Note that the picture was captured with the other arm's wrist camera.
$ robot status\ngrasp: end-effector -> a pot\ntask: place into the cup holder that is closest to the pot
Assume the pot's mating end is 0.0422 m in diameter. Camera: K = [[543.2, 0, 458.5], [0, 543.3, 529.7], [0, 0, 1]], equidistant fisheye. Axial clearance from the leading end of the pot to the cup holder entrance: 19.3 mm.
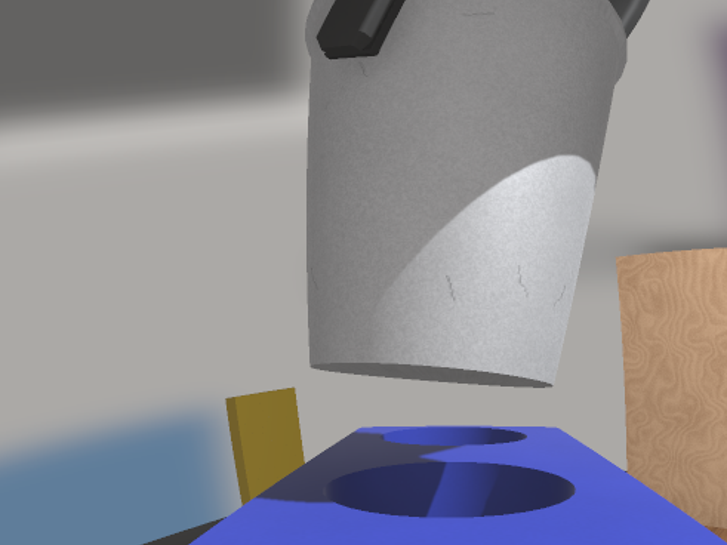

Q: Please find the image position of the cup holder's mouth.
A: (449, 483)
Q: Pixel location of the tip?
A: (431, 375)
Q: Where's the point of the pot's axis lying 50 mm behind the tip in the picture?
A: (456, 122)
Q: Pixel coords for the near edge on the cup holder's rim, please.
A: (452, 517)
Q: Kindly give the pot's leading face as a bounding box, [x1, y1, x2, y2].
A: [310, 362, 553, 387]
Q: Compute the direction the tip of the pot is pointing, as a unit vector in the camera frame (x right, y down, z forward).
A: [-0.09, 0.97, 0.22]
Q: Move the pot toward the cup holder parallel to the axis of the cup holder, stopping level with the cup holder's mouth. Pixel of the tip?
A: (432, 483)
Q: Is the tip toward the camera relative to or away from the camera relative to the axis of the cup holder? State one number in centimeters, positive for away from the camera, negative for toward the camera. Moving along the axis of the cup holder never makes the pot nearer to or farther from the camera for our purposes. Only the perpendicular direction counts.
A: +0.04
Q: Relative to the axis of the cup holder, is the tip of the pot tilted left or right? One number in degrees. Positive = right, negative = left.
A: -5.1
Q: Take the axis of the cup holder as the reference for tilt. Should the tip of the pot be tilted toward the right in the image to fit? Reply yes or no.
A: yes
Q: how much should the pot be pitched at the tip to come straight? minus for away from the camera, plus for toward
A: -4.4°
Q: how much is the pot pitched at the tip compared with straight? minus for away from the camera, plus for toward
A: +4.4°
